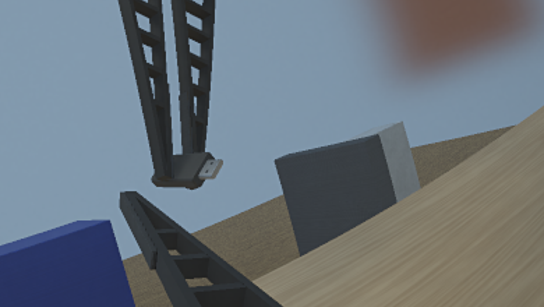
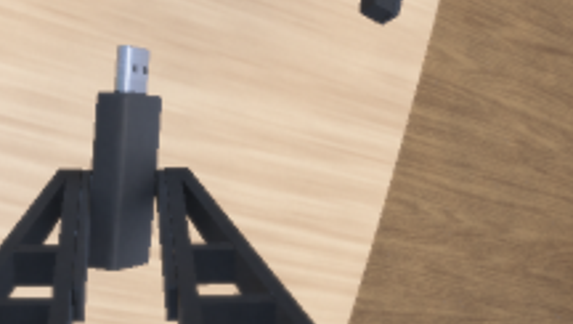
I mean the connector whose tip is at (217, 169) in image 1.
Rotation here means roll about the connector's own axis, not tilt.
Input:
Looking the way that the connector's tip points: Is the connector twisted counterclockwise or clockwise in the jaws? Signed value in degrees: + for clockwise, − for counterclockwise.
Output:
-25.8

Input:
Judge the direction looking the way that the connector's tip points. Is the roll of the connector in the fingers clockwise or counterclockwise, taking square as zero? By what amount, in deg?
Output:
Counterclockwise, 25.8°

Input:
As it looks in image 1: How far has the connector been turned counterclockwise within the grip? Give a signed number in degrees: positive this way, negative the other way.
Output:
-25.8

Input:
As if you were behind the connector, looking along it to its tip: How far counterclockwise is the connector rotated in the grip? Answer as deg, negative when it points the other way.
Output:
25.8
